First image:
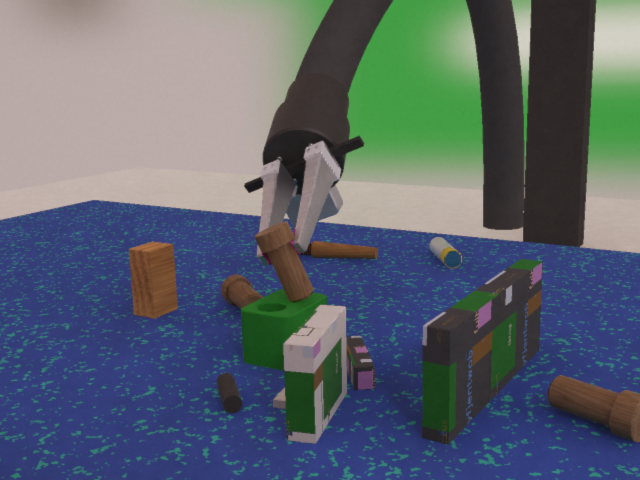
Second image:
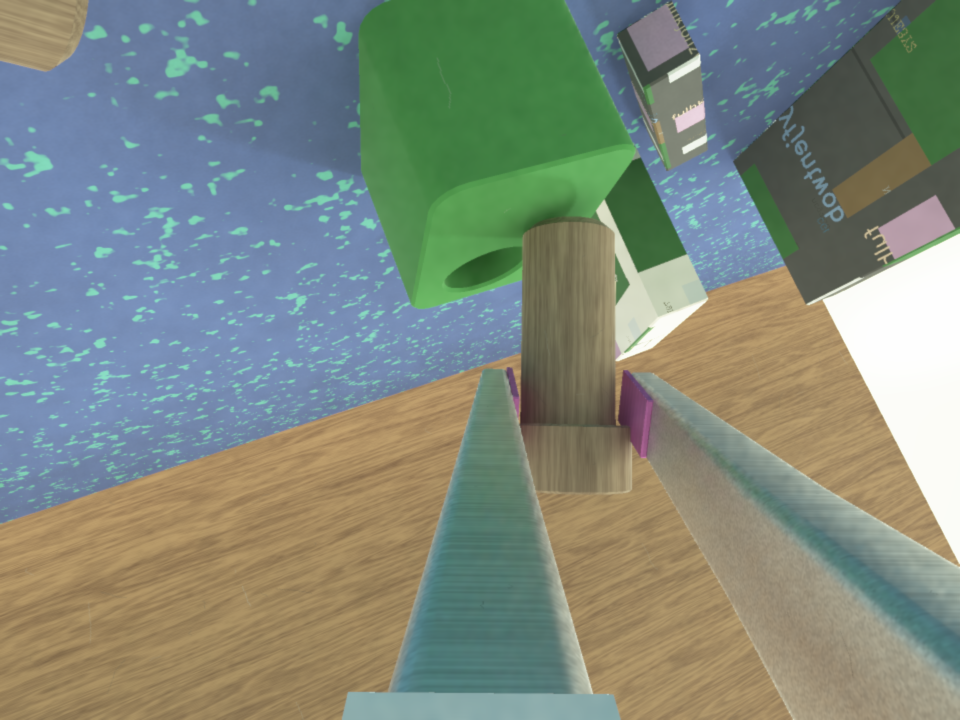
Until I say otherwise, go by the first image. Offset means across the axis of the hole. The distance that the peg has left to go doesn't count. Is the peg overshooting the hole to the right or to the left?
right

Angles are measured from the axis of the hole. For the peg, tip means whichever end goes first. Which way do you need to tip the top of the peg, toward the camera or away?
toward

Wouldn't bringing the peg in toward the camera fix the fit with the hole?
Yes

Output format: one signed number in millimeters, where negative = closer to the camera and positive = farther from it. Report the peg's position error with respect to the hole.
10.8

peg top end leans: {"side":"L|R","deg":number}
{"side":"L","deg":23}
